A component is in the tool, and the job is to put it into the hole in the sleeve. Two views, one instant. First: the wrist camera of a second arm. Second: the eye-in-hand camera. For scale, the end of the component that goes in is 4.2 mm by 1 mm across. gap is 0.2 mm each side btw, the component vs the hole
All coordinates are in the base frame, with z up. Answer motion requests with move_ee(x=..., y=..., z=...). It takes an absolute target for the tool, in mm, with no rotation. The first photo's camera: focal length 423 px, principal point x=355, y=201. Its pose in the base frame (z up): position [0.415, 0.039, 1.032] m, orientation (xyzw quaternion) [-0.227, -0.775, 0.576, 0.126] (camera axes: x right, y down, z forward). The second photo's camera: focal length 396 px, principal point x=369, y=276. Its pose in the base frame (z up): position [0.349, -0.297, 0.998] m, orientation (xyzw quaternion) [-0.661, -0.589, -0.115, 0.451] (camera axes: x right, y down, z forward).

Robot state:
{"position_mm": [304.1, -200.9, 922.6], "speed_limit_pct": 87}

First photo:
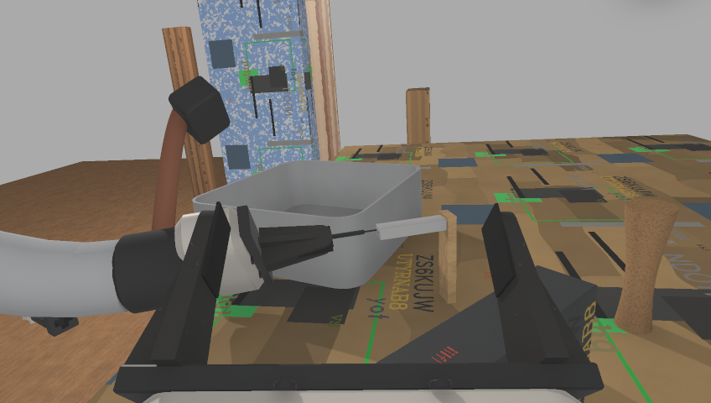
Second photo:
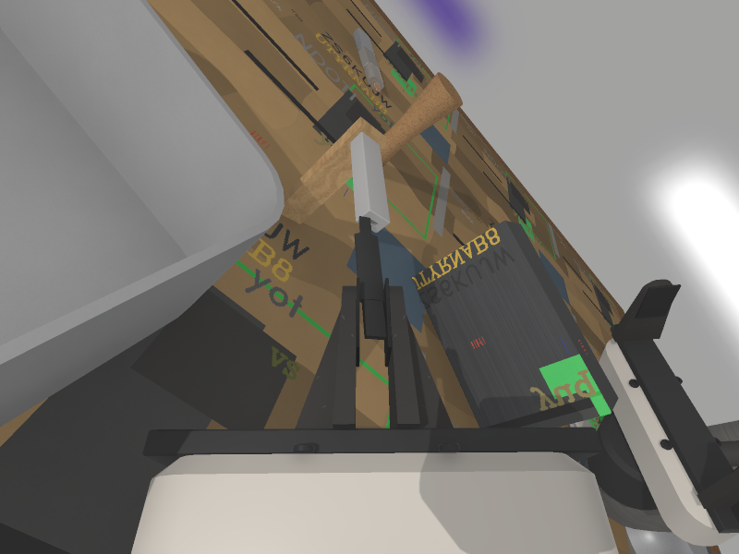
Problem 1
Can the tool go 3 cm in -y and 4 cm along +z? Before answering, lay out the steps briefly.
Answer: Now at [304.1, -200.9, 922.6]
Move by [0.0, -30.0, 40.0]
x: 304.1 + 0.0 = 304.1
y: -200.9 - 30.0 = -230.9
z: 922.6 + 40.0 = 962.6
Answer: move_ee(x=304.1, y=-230.9, z=962.6)
